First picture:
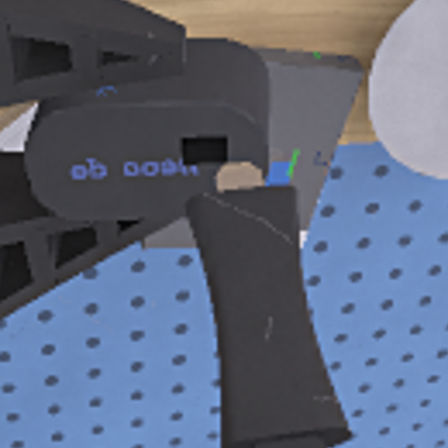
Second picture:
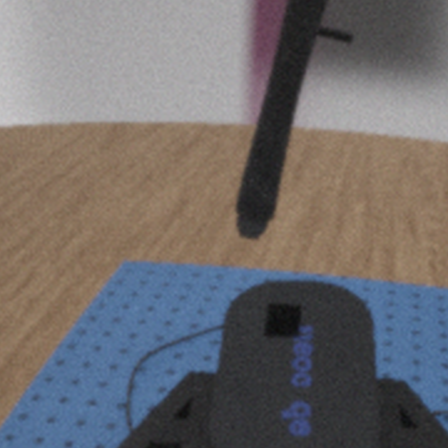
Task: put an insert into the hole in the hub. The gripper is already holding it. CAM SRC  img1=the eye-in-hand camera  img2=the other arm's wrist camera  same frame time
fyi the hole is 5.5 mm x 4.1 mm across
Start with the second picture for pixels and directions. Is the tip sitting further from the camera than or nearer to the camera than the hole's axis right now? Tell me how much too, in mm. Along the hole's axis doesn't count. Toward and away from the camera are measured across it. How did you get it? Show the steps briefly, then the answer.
The second picture: tip at (249, 233), hole at (283, 320)
The first picture: tip at (236, 169), hole at (204, 150)
Let g be the gap along the axis, d the offset away from the second picture's camera, and s the offset to the right in the second picture
s ≈ -3.9 mm
In the second picture it looks 9.8 mm out along the axis: 0.7 g + 0.71 d + 0.02 s = 9.8
In the first picture it looks 3.6 mm across the axis (right is positive): 0.98 d + 0.18 s = 3.6
Solving: g = 9.7 mm, d = 4.4 mm
So: Further, 4.4 mm
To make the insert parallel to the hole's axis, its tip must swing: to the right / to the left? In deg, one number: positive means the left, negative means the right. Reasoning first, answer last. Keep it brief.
Tip at (249, 233)
20 mm back along its center line: (289, 65)
If it were straight, that would be at (249, 71)
The difference has a component of 39.2 px to the right
At about 10.44 px/mm, that's 39.2 / 10.44 = 3.8 mm
Its back end leans asin(3.8 / 20) = 11° that way, so its tip points to the left
So: -11
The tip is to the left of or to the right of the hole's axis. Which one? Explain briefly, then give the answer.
Tip at (249, 233), hole at (283, 320)
Gap along the axis ≈ 9.6 mm
Pushed straight in, it lands at (250, 295)
Its miss has a component of 32.7 px to the left
Scale that way ≈ 8.35 px/mm
Offset = 32.7 / 8.35 = 3.9 mm
So: Left
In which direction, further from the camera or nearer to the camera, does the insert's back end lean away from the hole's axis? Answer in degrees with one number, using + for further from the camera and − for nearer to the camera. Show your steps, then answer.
If it were straight, the insert would be seen about 52° from end-on
It's seen about 60° from end-on
Its back end leans 60 - 52 = 8° further from the camera, so its tip points nearer to the camera
So: +8
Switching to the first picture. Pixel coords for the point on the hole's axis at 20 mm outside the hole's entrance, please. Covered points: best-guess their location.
(194, 259)
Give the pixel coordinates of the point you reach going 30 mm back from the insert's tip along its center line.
(278, 401)
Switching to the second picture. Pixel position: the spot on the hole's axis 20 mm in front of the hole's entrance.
(287, 178)
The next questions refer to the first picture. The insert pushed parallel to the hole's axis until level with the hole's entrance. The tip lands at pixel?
(239, 121)
